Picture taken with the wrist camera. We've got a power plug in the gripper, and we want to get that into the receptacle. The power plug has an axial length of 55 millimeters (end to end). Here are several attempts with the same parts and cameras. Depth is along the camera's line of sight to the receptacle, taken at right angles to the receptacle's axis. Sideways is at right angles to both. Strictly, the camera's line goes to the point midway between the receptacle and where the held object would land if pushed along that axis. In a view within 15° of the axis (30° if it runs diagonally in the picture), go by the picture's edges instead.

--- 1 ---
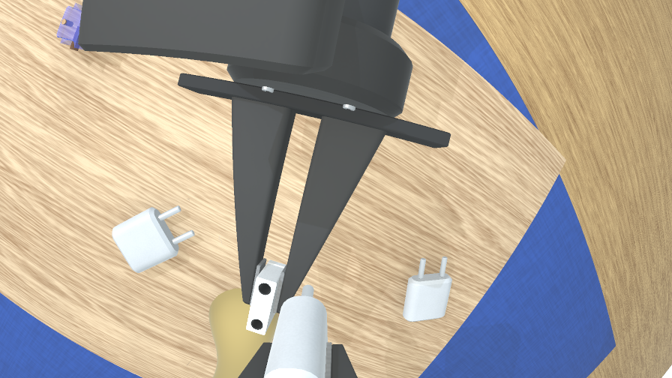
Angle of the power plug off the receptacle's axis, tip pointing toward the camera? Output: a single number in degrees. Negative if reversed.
6
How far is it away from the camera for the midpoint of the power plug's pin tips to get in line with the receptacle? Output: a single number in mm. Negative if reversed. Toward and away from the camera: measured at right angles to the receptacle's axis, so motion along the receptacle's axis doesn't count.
15.7
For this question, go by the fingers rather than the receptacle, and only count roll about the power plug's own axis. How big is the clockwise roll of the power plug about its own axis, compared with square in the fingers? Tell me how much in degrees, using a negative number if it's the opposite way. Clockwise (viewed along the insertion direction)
0
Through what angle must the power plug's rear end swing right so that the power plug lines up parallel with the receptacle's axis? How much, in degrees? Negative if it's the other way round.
-6
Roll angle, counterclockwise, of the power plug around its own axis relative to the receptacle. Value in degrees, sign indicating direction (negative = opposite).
16
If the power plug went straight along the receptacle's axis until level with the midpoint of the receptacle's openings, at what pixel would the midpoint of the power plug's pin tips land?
(312, 296)

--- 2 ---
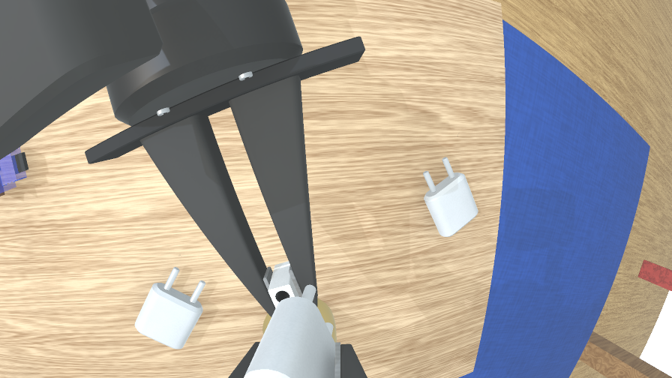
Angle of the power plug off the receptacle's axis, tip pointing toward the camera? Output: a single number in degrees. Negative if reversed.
5
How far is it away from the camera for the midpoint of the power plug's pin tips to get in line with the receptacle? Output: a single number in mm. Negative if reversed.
5.7
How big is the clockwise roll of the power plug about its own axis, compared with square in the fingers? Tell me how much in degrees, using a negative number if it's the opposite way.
-20
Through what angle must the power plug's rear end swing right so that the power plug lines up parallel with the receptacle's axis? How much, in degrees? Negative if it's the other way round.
9
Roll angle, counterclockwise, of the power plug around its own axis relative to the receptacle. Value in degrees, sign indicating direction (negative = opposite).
3
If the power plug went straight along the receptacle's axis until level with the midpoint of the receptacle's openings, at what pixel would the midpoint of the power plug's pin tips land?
(319, 306)

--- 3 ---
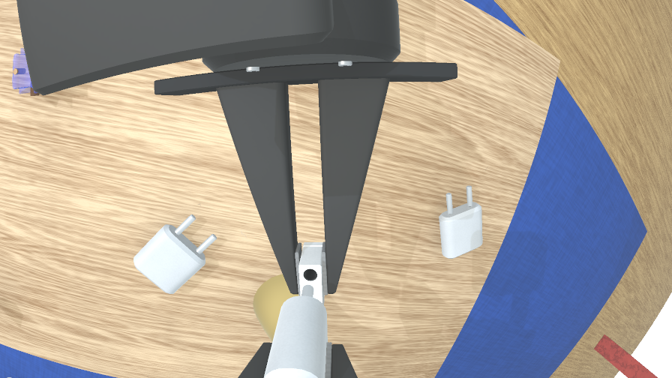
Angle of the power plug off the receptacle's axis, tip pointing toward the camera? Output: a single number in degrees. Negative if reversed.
0
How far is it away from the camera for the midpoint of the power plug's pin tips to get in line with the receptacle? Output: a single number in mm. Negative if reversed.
0.0
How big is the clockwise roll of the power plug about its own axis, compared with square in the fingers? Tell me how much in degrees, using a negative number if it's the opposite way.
0
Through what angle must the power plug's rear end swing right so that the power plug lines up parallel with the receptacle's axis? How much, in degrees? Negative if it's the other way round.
0
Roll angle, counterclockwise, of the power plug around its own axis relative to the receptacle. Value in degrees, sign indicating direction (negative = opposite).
0
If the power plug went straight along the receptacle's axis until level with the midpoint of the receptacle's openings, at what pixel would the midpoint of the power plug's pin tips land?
(311, 294)

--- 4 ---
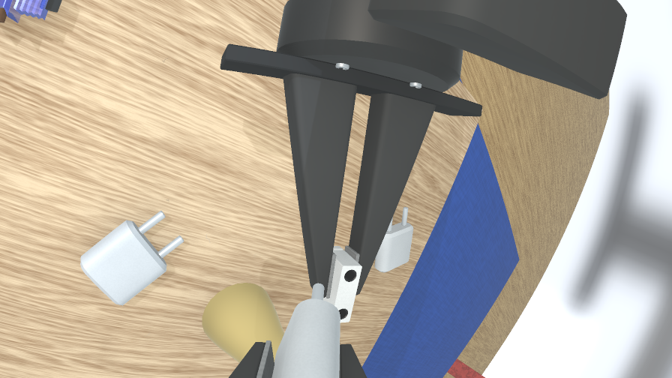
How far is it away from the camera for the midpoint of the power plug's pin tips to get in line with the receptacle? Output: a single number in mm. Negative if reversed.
12.1
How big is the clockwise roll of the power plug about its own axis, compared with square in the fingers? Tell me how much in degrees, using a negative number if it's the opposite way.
21
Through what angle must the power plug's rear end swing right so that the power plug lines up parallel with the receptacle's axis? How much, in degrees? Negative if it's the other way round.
24
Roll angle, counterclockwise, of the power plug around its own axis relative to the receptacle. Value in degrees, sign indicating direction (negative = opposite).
-8
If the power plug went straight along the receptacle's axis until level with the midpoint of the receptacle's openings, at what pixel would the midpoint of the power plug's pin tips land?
(305, 297)

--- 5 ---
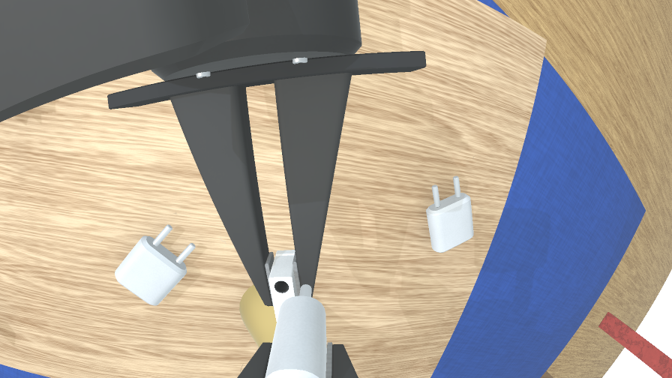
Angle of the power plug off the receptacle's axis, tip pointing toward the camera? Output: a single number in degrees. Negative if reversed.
-1
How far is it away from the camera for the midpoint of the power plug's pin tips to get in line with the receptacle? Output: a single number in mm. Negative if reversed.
2.2
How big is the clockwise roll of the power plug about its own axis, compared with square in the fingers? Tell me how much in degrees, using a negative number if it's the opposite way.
0
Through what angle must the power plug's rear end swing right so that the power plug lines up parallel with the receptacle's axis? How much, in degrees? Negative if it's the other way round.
0
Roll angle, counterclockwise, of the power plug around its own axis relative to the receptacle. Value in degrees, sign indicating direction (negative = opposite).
-3
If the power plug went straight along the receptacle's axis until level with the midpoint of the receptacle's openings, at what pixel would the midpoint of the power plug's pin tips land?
(307, 305)

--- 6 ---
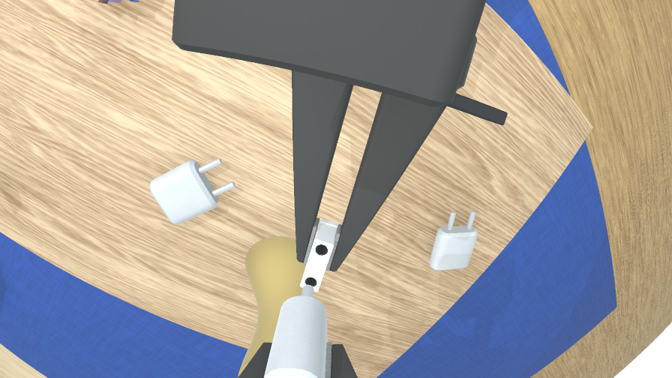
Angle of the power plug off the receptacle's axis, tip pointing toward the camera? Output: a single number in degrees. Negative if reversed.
-5
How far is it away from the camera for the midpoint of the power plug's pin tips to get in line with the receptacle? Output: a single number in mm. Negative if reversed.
-1.0
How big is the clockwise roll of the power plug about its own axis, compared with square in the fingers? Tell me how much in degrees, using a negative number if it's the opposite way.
0
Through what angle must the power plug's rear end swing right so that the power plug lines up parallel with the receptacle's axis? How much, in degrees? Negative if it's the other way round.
-4
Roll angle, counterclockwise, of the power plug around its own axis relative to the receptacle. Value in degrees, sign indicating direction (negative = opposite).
17
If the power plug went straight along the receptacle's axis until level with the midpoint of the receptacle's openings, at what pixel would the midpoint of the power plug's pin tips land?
(319, 269)

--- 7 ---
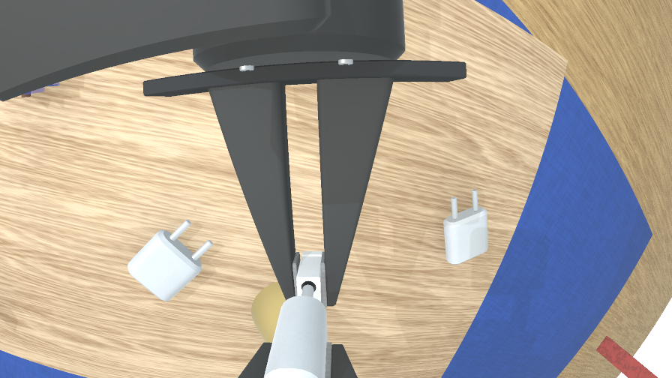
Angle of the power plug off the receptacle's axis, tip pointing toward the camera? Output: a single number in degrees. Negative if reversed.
0
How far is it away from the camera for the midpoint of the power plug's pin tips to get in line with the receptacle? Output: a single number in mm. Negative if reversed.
0.3
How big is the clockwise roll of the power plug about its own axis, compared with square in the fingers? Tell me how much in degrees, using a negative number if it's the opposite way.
0
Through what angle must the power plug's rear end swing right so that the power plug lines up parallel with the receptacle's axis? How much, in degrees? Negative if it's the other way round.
0
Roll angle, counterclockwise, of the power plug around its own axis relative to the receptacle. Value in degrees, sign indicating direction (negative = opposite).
0
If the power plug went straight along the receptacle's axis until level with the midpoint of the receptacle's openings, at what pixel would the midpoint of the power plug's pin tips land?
(309, 306)

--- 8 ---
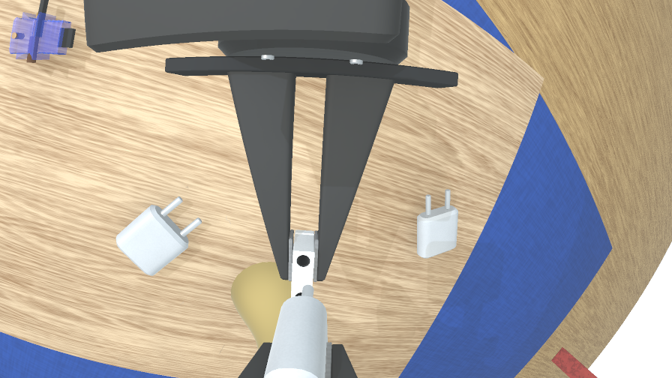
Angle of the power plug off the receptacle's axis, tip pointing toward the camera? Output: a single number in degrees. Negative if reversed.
0
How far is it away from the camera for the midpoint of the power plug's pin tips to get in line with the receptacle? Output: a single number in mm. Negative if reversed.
-2.8
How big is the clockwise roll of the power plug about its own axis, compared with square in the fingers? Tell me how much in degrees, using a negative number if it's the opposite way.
0
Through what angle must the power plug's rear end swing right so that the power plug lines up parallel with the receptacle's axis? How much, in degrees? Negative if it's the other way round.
4
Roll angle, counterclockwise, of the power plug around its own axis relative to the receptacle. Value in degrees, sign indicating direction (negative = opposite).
6
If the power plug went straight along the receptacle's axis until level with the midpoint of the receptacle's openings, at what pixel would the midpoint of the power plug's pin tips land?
(309, 285)
